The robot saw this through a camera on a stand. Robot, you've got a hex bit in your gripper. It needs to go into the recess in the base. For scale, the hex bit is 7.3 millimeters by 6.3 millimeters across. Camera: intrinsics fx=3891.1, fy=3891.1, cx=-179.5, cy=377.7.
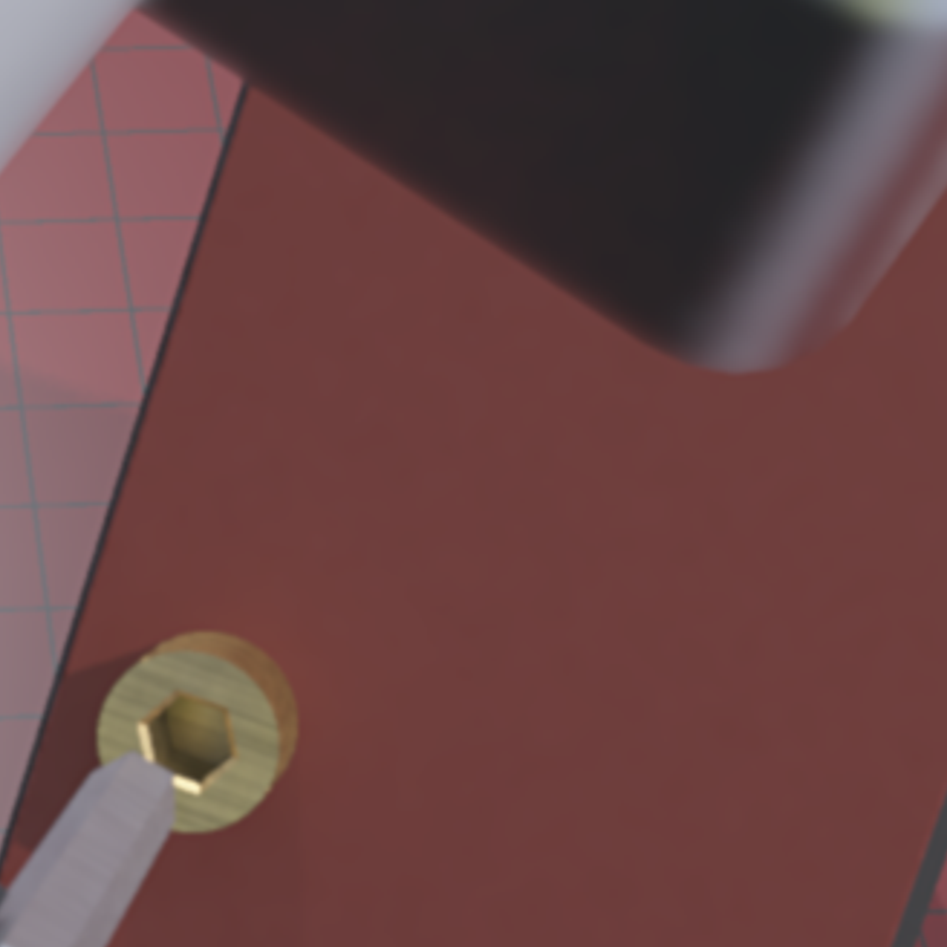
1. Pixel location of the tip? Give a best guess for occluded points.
(133, 796)

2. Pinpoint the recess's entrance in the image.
(188, 741)

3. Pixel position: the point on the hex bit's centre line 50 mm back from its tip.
(44, 937)

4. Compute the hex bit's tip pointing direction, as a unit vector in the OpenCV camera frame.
[0.19, -0.08, 0.98]

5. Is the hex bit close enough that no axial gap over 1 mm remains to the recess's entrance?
No

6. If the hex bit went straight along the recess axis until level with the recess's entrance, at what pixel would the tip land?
(188, 741)

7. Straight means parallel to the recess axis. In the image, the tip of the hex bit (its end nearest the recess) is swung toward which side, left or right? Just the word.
left

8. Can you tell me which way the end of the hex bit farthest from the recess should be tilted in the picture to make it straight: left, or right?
Left

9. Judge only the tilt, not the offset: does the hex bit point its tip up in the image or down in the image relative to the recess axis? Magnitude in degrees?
Down, 1 deg

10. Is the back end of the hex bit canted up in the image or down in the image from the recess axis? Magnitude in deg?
Up, 1 deg

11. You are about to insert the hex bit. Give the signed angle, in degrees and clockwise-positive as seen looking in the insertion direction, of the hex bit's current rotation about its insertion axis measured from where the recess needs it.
+12°

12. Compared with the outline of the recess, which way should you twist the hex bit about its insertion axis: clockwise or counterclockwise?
Twist it counterclockwise.
